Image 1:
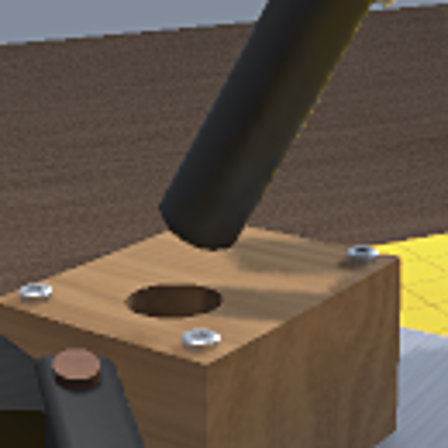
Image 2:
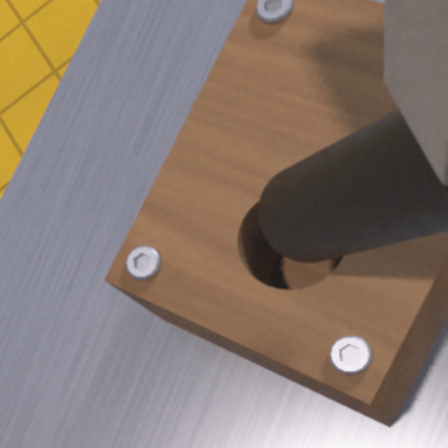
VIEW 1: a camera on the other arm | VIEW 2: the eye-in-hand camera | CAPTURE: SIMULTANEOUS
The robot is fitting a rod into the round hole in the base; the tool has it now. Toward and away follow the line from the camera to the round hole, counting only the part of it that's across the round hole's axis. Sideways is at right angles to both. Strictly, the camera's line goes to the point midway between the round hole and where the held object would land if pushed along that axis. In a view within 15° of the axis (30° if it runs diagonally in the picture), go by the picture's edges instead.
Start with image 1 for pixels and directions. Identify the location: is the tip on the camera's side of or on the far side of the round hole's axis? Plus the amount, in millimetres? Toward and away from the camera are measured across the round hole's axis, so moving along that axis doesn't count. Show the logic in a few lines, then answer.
Image 1: tip at (194, 227), round hole at (173, 300)
Image 2: tip at (304, 214), round hole at (291, 238)
Let g be the gap along the axis, d the offset away from image 1's camera, and s the offset to the right in image 1
s ≈ 3.9 mm
In image 1 it looks 12.3 mm out along the axis: 0.93 g + 0.36 d = 12.3
In image 2 it looks 2.0 mm out along the axis: 0.31 g + 0.91 d - 0.28 s = 2.0
Solving: g = 13.7 mm, d = -1.3 mm
So: camera's side, 1.3 mm

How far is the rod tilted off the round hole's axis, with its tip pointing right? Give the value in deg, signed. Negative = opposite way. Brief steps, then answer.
Tip at (194, 227)
30 mm back along its center line: (274, 84)
If it were straight, that would be at (190, 54)
The difference has a component of 81.8 px right
At about 6.14 px/mm, that's 81.8 / 6.14 = 13.3 mm
Its tail end leans asin(13.3 / 30) = 26° that way, so its tip points left
So: -26

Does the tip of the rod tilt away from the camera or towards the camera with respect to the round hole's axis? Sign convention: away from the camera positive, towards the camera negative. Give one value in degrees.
16
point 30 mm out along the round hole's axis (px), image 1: (169, 133)
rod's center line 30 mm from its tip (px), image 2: (401, 178)
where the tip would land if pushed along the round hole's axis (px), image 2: (317, 238)
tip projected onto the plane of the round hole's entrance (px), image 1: (196, 302)
